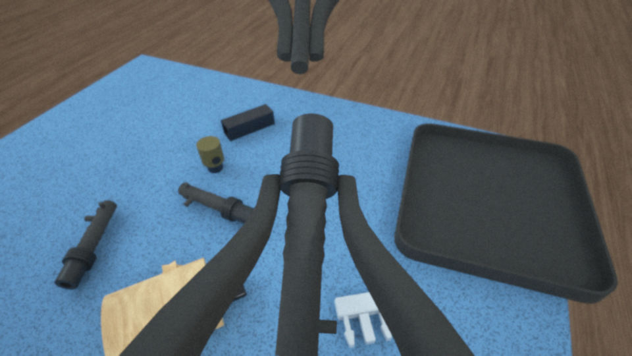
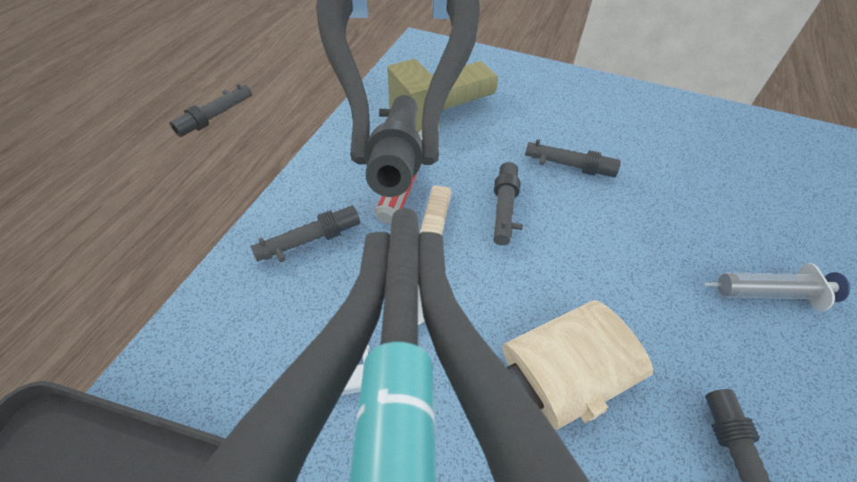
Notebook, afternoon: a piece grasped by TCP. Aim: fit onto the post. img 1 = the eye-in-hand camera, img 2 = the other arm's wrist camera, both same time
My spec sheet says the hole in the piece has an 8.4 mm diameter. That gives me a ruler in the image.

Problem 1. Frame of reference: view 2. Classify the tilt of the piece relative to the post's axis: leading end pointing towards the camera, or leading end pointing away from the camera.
towards
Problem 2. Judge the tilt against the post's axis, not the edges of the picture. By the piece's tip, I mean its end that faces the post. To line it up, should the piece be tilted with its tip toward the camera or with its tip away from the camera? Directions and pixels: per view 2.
Tilt it 2° with its tip away from the camera.
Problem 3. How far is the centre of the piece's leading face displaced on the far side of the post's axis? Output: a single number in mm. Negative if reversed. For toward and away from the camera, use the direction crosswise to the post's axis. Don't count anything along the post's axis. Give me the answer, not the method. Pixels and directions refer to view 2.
1.6
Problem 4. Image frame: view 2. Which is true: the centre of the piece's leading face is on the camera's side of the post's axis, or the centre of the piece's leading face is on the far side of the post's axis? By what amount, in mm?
far side, 1.6 mm
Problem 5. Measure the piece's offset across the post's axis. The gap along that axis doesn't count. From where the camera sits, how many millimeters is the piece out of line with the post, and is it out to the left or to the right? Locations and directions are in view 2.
6.2 mm, to the left
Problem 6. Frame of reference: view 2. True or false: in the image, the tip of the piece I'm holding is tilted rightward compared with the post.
False
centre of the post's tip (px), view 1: [299, 67]
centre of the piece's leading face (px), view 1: [312, 125]
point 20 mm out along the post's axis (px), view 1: [297, 104]
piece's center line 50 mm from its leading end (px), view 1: [303, 251]
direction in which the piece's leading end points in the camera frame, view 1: [0.06, -0.90, 0.43]
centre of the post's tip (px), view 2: [405, 219]
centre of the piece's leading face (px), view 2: [388, 176]
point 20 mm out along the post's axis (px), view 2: [406, 187]
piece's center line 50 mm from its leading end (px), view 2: [399, 128]
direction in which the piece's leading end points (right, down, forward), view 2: [-0.02, 0.53, -0.85]
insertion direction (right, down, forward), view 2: [0.02, 0.56, -0.83]
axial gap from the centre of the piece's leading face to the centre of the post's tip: 29.6 mm
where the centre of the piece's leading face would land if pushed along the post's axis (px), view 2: [383, 222]
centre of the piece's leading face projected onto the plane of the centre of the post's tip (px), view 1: [314, 69]
